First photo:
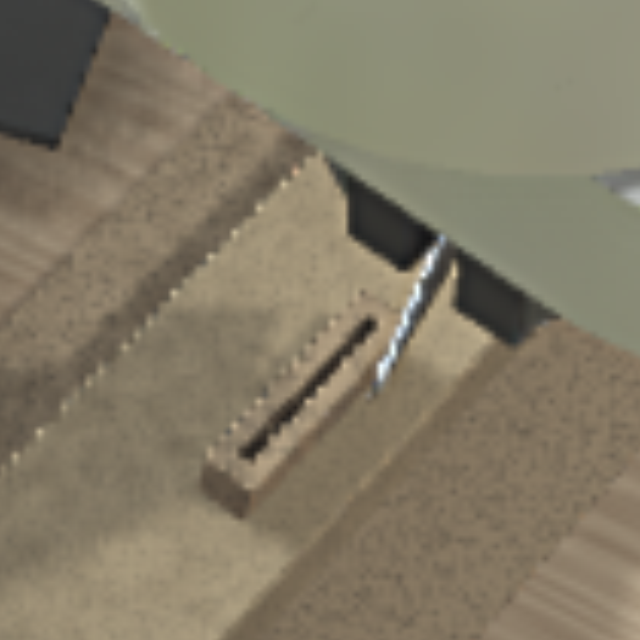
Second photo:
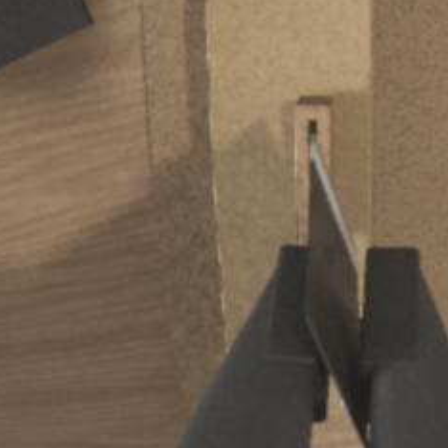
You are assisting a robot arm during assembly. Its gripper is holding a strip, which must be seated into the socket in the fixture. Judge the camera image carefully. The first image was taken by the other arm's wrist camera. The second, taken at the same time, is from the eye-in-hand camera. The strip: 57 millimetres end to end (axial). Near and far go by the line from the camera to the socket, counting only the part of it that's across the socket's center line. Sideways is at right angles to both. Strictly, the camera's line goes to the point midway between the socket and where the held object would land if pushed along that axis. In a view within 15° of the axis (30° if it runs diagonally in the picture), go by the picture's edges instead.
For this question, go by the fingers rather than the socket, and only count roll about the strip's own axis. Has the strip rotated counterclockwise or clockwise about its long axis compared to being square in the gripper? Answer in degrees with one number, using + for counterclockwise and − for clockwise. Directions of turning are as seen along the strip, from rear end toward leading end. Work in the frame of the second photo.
+17

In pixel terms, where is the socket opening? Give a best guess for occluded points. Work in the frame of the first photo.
[310, 387]

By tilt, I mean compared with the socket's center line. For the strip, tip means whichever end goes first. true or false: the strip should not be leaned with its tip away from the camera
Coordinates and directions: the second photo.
false

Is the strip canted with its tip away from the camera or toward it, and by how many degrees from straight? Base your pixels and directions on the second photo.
Tip toward the camera, 5°

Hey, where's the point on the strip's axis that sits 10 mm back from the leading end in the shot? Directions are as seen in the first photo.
[429, 274]

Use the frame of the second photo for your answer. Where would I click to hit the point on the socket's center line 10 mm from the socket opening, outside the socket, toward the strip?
[308, 197]

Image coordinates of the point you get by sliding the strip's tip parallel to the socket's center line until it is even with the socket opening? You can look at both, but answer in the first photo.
[372, 393]

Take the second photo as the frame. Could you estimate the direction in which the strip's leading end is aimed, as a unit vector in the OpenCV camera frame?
[-0.09, -0.46, 0.88]

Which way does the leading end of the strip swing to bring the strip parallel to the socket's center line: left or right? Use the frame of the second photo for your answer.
right

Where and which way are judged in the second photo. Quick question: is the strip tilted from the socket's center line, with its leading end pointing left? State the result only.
yes

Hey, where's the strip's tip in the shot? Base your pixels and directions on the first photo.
[408, 309]

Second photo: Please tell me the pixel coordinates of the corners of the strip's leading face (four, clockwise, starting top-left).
[311, 137], [315, 135], [356, 246], [352, 247]

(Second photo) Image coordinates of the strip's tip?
[334, 193]

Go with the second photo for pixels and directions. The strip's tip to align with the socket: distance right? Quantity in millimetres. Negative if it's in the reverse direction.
-4.9

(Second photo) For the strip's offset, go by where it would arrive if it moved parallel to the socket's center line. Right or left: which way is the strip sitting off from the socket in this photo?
right

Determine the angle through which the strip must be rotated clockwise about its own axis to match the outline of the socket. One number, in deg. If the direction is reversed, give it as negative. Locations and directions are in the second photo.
+17

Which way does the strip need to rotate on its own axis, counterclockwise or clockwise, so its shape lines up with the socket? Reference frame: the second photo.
clockwise

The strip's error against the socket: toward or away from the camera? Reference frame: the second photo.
Toward

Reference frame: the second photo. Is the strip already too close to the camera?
Yes

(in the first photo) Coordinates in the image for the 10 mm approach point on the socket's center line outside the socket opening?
[326, 346]

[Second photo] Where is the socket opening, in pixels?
[313, 180]

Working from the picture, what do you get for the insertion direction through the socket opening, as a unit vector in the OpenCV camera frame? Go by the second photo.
[-0.01, -0.35, 0.94]

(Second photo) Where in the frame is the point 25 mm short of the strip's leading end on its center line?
[336, 264]

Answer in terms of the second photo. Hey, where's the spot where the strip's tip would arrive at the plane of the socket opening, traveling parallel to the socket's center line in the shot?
[342, 161]

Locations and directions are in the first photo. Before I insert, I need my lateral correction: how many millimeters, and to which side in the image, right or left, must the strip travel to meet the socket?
7.3 mm, left

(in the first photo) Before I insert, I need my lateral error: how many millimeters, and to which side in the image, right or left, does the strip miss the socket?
7.3 mm, right
